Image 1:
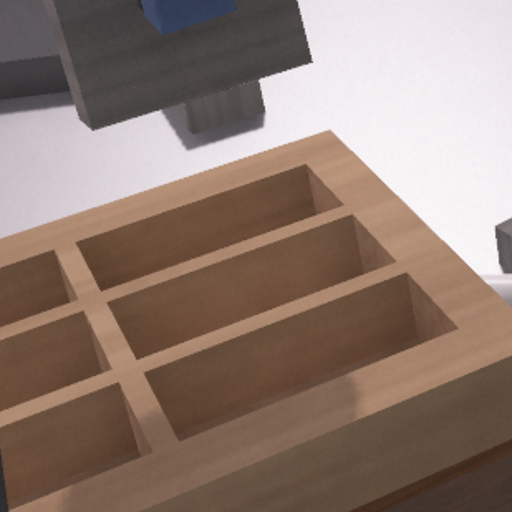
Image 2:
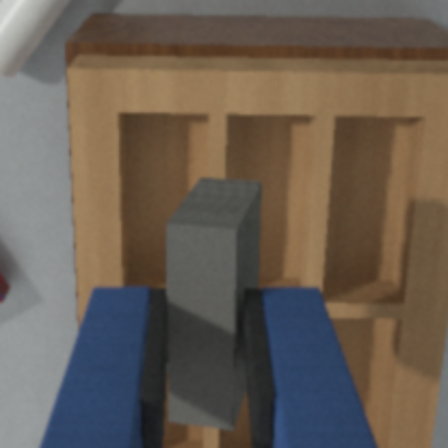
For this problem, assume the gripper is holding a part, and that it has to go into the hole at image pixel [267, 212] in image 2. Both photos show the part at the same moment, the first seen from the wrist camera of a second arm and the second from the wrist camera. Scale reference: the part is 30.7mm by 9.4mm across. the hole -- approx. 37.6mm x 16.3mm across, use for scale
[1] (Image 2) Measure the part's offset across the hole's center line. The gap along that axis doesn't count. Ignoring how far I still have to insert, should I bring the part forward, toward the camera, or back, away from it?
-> I should bring it back.

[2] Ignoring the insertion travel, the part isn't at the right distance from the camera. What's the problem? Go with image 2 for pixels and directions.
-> It's too close to the camera.

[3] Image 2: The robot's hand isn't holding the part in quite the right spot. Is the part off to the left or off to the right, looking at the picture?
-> It's off to the left.

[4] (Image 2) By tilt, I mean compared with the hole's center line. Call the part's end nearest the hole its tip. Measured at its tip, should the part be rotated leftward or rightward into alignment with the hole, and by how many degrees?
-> Leftward, 12.3°

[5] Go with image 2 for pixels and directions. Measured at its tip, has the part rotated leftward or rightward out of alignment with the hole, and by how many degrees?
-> Rightward, 12.3°

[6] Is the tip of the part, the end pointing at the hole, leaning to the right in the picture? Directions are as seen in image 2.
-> Yes

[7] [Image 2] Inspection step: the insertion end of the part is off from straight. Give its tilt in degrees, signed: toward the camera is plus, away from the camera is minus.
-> -1.9°
